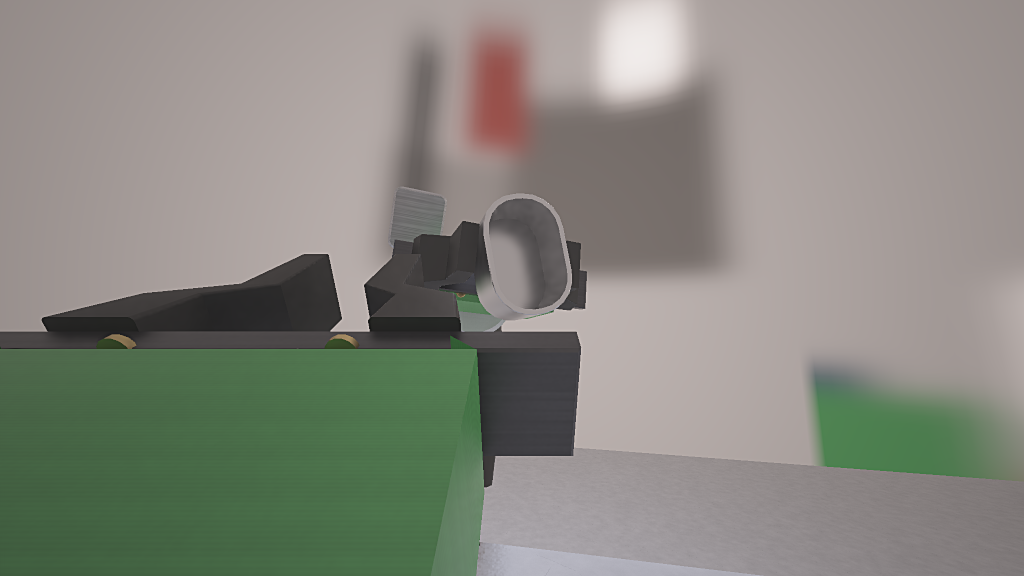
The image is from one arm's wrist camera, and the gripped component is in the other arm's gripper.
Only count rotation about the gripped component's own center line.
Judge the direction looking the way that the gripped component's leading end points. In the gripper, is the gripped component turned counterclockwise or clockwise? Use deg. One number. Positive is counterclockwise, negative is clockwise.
-16
